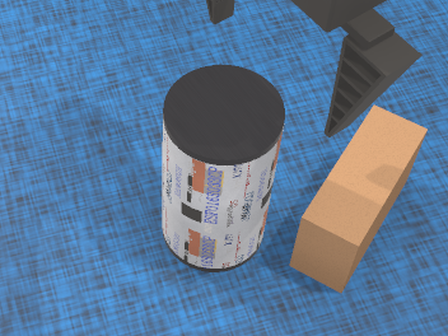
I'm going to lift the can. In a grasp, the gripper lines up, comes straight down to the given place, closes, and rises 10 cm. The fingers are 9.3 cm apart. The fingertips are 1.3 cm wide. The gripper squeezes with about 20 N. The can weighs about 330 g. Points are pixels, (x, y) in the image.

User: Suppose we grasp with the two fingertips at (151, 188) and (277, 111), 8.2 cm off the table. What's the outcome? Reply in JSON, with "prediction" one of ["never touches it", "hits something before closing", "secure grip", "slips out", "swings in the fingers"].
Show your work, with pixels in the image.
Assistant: Way in: clear.
The fingers overlap it by 4.0 cm from their tips.
Width at the pads: 6.5 cm
Once gripped, the pads press on it head-on.
Weight: about 330 g
Center of mass: (217, 174), 0.4 cm horizontally from the middle of where it's gripped
The pads can hold that.
Answer: {"prediction": "secure grip"}
